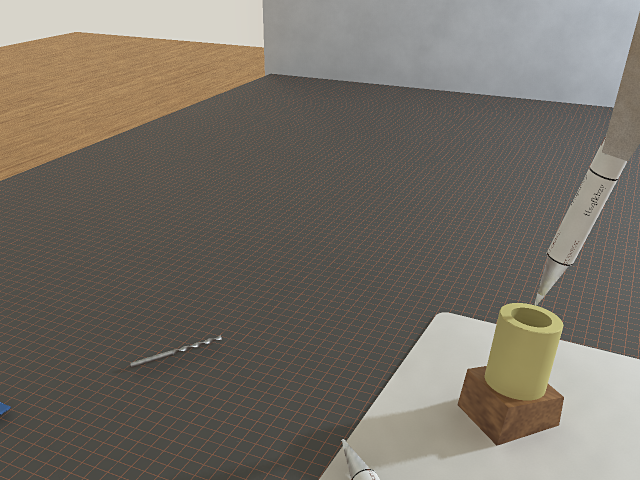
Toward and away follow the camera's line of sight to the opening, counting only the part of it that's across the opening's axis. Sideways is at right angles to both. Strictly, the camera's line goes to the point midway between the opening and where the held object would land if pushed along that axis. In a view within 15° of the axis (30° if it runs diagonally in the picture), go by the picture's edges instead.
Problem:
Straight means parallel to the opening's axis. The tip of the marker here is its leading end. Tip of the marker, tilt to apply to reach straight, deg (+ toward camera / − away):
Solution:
4.8°

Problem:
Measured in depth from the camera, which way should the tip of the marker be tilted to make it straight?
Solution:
Toward the camera

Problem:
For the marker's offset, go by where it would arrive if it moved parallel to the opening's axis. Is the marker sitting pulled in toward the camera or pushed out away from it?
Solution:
Pushed out away from the camera, 2.3 mm.

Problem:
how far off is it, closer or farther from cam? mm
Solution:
farther, 2.3 mm

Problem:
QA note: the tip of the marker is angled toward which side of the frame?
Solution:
Left
